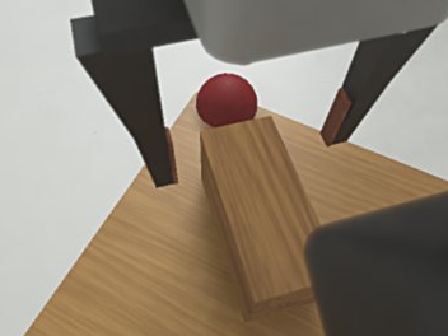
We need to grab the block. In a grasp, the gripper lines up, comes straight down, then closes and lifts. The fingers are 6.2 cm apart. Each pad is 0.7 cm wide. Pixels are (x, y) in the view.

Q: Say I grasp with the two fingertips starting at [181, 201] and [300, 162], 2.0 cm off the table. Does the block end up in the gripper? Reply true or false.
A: true
